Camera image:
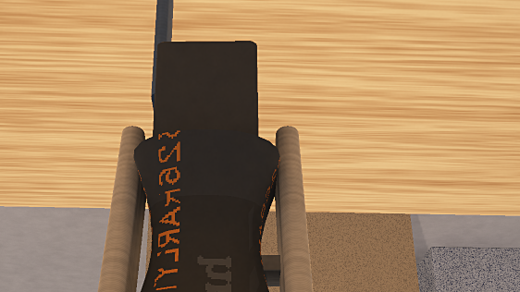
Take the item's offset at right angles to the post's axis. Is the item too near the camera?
Yes

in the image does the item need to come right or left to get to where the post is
left

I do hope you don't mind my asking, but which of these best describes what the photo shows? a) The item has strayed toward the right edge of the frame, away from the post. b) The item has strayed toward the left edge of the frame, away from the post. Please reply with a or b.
a

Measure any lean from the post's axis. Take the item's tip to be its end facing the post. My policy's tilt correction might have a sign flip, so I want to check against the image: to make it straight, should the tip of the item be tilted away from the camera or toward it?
The tip should be tilted away from the camera.

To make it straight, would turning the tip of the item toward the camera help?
No

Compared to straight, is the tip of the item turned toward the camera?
Yes
